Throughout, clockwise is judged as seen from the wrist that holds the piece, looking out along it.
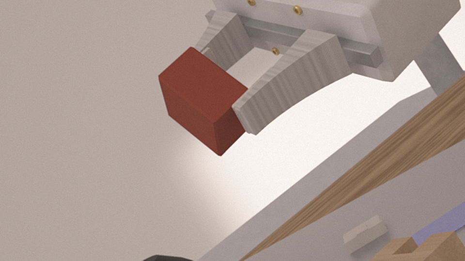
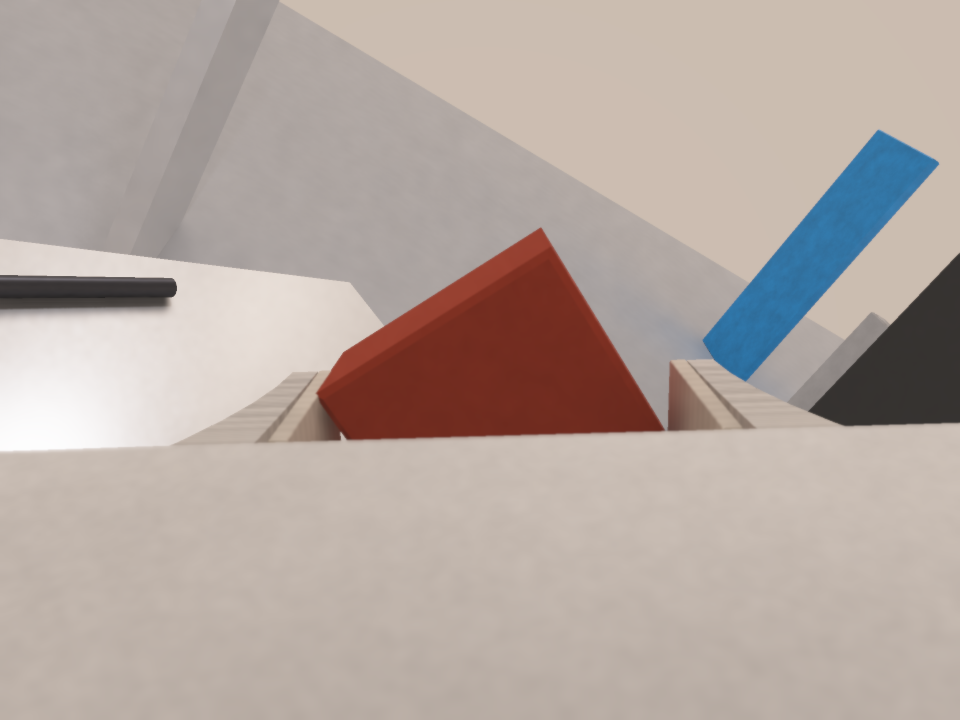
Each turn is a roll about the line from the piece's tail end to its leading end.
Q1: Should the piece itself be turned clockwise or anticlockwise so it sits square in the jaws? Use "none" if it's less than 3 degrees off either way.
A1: Clockwise

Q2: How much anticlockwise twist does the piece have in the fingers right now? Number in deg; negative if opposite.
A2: 30
